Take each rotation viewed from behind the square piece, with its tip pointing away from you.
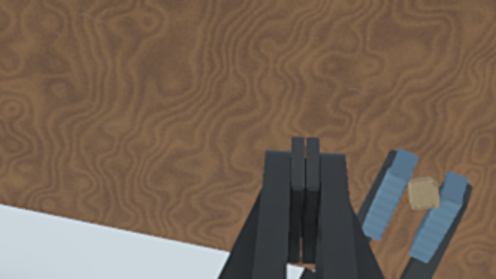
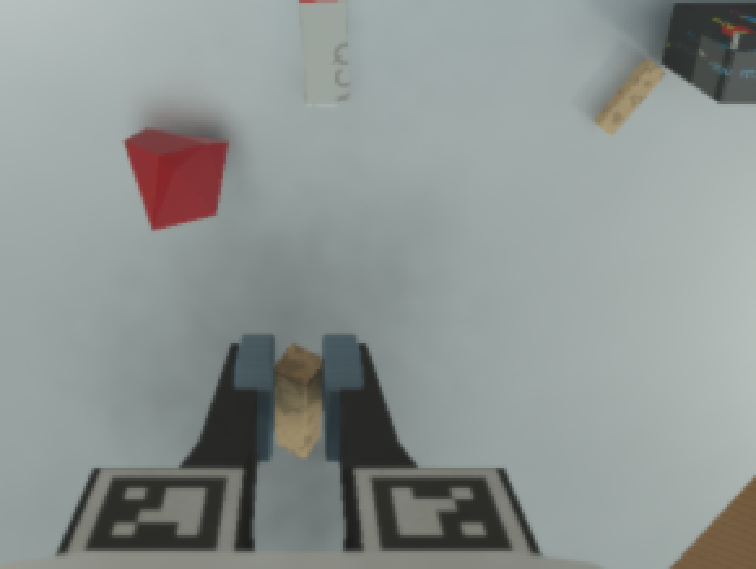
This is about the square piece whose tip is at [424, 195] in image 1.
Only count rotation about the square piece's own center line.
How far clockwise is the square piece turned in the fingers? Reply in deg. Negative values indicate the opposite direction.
31
